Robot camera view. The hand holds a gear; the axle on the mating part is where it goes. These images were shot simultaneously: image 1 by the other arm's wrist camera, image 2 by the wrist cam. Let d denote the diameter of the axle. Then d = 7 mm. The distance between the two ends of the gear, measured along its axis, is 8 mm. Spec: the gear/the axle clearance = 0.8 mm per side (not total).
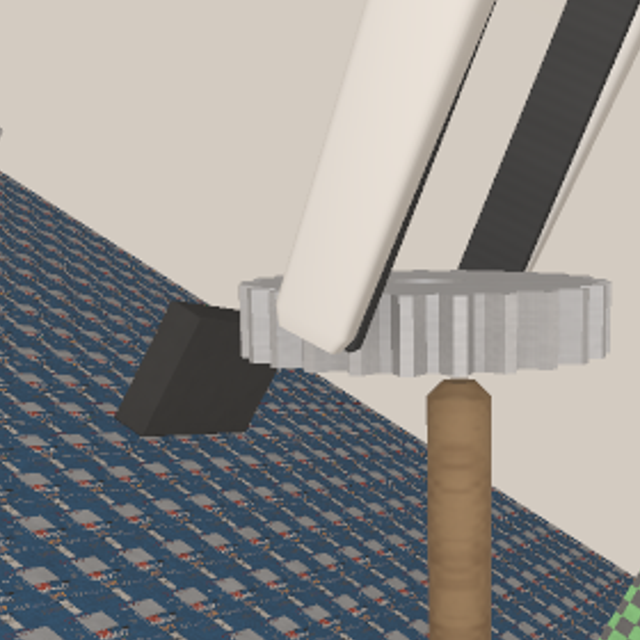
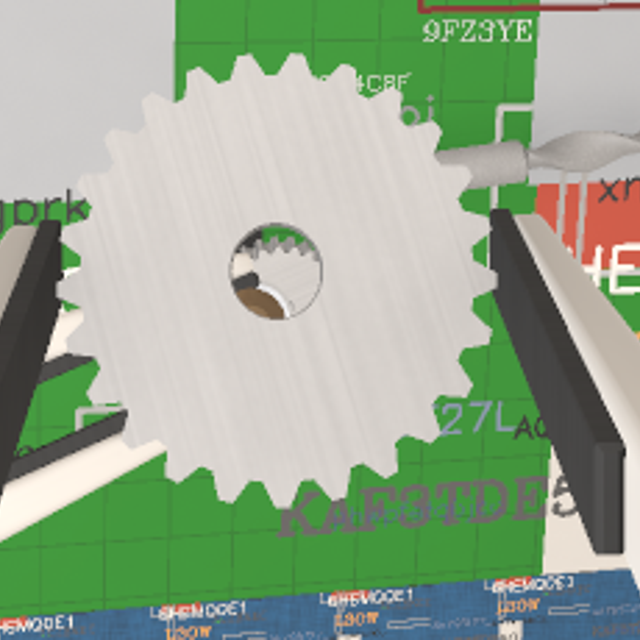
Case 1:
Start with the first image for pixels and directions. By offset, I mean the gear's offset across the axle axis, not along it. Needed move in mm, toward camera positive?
4.3 mm
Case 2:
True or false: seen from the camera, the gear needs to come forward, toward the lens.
True
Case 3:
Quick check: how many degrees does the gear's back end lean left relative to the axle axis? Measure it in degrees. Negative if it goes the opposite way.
0
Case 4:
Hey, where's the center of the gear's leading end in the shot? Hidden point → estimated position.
(426, 349)
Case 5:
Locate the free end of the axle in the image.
(459, 381)
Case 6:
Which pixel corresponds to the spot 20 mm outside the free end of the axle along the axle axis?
(458, 192)
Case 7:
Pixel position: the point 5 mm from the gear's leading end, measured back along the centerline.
(425, 304)
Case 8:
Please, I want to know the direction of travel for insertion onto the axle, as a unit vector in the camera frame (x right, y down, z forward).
[0.00, 0.98, 0.18]
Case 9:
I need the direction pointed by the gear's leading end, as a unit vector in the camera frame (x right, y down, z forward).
[0.00, 0.98, 0.18]
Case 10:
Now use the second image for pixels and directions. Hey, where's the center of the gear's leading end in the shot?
(276, 272)
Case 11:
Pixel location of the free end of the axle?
(251, 325)
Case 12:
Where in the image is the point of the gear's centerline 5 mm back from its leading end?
(276, 271)
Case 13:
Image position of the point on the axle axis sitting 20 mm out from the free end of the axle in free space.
(247, 329)
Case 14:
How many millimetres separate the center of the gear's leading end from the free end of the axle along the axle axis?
2.9 mm
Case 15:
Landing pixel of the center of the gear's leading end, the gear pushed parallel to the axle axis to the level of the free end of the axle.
(276, 272)
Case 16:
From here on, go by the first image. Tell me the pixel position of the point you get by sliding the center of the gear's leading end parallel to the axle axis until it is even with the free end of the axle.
(426, 375)
